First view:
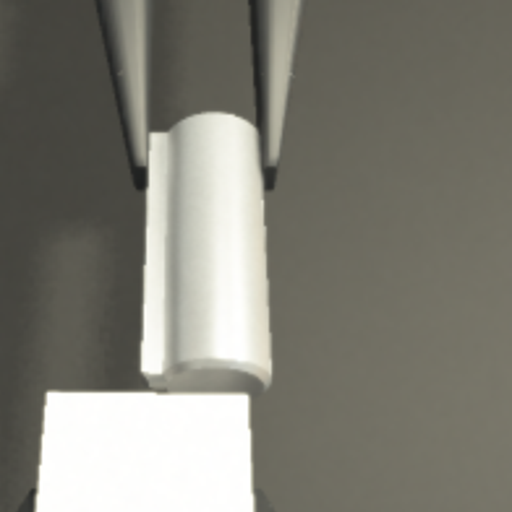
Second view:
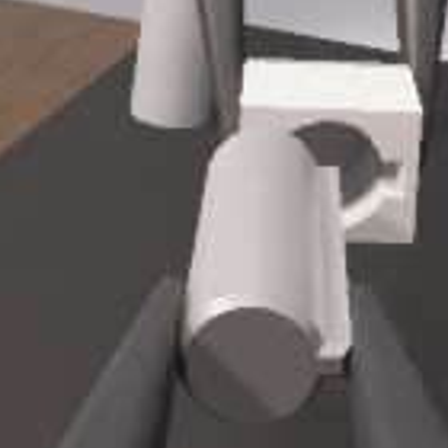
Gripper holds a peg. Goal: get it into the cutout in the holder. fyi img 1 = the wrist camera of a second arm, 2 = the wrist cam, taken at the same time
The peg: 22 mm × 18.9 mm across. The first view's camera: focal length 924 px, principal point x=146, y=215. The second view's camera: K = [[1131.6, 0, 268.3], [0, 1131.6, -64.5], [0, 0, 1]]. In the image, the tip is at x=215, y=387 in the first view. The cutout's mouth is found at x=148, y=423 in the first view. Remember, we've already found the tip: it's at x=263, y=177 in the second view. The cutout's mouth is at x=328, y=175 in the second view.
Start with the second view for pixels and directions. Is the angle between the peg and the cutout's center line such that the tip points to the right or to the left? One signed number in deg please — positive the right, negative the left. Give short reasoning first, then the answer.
Tip at x=263, y=177
50 mm back along its center line: x=252, y=351
If it were straight, that would be at x=254, y=353
The difference has a component of 2.4 px to the left
At about 7.88 px/mm, that's 2.4 / 7.88 = 0.3 mm
Its rear end leans asin(0.3 / 50) = 0° that way
So: 0
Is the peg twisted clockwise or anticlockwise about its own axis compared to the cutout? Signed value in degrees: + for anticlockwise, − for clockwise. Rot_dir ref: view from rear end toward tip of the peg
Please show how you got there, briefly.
Across its tip, its midline runs from x=206, y=177 to x=321, y=176
Matched to the cutout, that would run from x=206, y=174 to x=321, y=179
So it's rolled about 3° anticlockwise
So: 3
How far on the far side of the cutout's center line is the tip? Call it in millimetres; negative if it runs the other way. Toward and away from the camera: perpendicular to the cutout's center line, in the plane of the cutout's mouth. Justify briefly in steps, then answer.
The second view: tip at x=263, y=177, cutout at x=328, y=175
The first view: tip at x=215, y=387, cutout at x=148, y=423
Let g be the gap along the axis, d the offset away from the second view's camera, and s the offset to the right in the second view
s ≈ -11.1 mm
In the second view it looks -0.4 mm out along the axis: 0.44 g + 0.9 d + 0.06 s = -0.4
In the first view it looks 6.2 mm out along the axis: 0.93 g - 0.36 d + 0.01 s = 6.2
Solving: g = 5.8 mm, d = -2.5 mm
So: -2.5
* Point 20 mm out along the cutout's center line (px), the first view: x=151, y=317
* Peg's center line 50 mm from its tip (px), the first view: x=212, y=151
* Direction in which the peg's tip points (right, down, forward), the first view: [-0.03, 0.84, -0.55]
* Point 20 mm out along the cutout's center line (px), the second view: x=332, y=231
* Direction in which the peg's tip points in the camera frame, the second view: [0.03, -0.23, 0.97]
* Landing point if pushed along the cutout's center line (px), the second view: x=264, y=162
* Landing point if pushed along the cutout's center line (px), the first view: x=216, y=420
